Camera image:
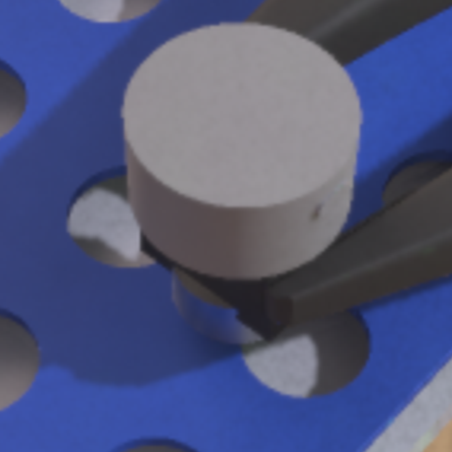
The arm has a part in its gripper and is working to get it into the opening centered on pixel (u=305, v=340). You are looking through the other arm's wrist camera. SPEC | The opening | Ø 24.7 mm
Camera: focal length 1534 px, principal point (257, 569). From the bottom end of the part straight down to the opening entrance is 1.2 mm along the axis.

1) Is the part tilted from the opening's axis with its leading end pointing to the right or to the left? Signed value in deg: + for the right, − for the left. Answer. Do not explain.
-1
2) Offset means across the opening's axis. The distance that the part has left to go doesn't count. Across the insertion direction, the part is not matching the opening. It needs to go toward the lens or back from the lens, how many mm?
Toward the lens, 9.4 mm.
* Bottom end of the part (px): (236, 292)
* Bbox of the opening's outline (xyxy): [240, 286, 371, 397]
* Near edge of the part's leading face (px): (233, 343)
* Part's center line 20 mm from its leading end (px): (238, 226)
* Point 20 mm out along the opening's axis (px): (311, 278)
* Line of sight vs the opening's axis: 33°
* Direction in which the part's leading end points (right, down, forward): [-0.03, 0.43, 0.90]
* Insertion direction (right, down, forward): [-0.02, 0.42, 0.91]
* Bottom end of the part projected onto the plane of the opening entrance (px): (236, 296)
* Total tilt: 1°
